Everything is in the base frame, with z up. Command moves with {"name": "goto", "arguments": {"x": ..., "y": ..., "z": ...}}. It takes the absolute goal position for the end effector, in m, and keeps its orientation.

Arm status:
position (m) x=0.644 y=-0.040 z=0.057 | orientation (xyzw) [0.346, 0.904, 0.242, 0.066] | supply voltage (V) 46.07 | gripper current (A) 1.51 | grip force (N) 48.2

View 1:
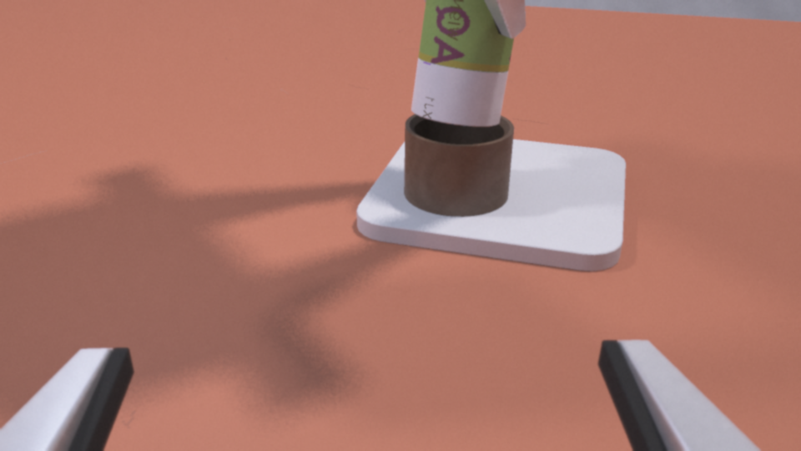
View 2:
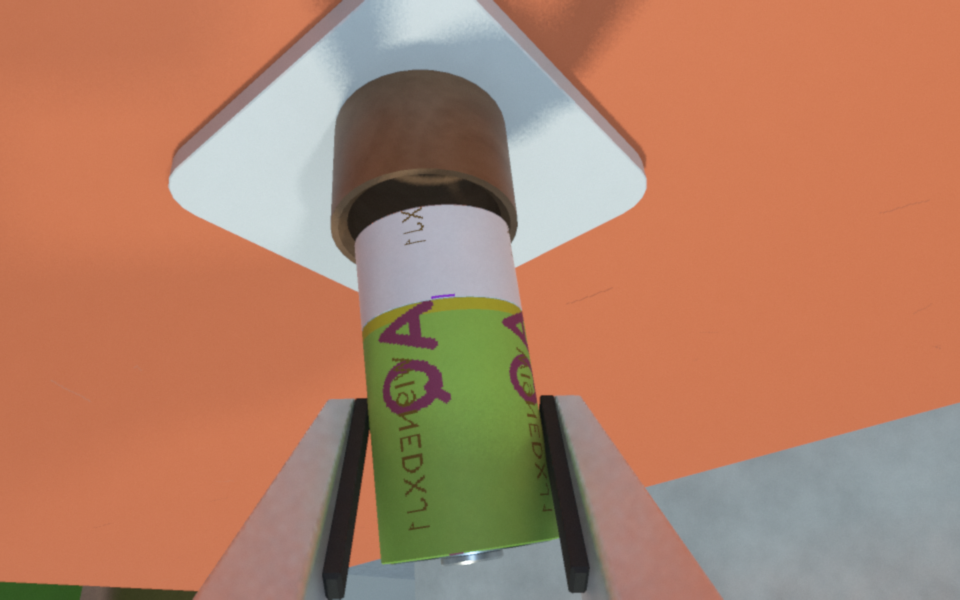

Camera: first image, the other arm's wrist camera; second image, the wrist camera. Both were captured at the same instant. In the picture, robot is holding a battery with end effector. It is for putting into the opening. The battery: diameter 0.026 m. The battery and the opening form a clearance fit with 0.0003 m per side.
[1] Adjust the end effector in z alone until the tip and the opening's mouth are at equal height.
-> {"name": "goto", "arguments": {"x": 0.644, "y": -0.040, "z": 0.055}}
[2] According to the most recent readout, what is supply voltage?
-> 46.07 V
